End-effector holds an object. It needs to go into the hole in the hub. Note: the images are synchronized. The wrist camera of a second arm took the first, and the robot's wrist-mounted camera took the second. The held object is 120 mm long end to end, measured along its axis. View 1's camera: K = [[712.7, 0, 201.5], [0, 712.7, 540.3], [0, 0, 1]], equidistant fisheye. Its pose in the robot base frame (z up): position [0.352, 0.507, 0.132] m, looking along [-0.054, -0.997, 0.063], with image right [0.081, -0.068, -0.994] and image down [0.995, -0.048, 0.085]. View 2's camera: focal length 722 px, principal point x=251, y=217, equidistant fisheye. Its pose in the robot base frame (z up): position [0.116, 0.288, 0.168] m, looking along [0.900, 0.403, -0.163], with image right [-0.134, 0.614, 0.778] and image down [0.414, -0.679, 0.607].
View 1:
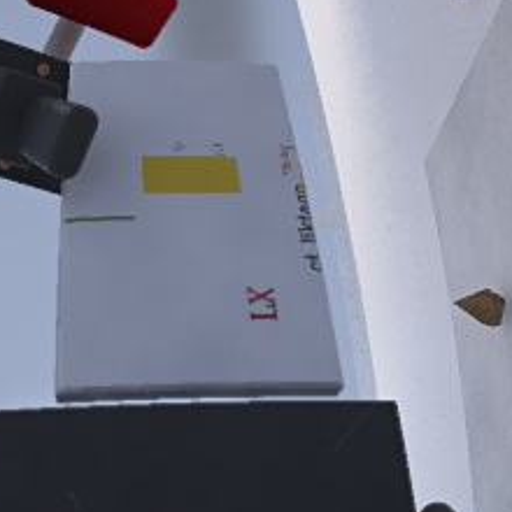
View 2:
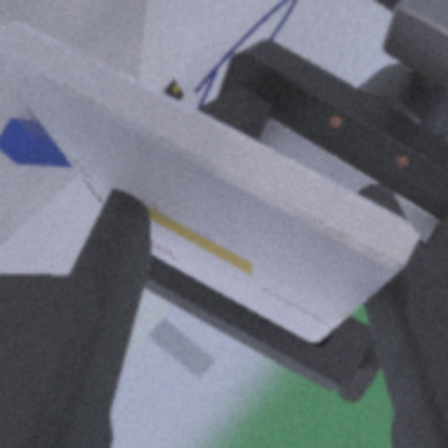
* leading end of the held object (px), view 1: x=203, y=393
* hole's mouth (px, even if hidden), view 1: x=193, y=420
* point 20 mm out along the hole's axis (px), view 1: x=187, y=341
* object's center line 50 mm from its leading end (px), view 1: x=188, y=223
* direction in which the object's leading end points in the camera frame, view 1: [0.07, 0.96, -0.27]
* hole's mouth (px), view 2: x=233, y=286
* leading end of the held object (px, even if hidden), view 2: x=223, y=281
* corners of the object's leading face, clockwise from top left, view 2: x=135, y=223, x=322, y=326, x=315, y=341, x=127, y=236
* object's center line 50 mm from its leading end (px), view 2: x=214, y=244
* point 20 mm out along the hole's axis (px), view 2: x=231, y=274
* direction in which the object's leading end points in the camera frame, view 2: [0.00, 0.25, 0.97]
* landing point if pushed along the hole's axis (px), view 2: x=224, y=285
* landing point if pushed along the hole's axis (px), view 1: x=205, y=422
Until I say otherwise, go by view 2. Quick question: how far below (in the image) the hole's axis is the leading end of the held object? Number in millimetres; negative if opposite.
-0.2
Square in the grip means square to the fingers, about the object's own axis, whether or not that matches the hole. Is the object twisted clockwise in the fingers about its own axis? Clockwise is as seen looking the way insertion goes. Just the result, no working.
yes
